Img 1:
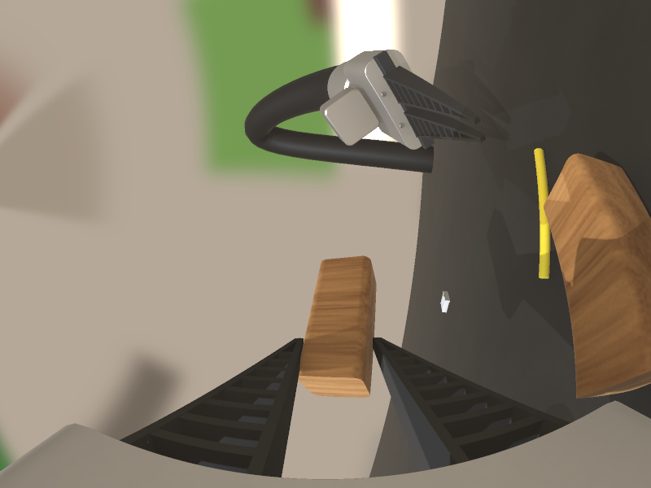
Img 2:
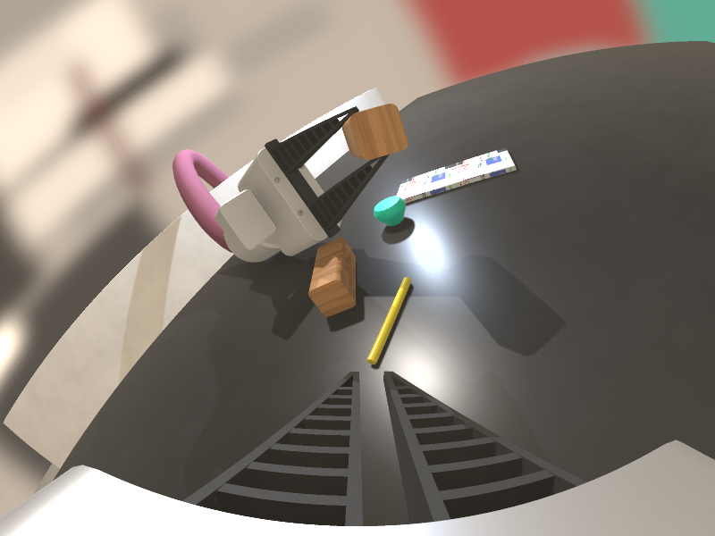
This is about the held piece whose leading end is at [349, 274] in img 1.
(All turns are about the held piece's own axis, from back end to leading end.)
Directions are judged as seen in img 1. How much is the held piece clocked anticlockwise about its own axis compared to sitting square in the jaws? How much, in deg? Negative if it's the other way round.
+16
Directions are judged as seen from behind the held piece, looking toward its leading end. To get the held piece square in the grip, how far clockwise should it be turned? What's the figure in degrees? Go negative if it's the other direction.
+16
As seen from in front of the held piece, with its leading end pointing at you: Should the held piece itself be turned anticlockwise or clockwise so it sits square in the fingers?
anticlockwise
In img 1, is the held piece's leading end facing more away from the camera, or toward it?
away
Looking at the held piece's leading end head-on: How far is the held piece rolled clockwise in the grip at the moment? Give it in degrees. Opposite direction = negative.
+16
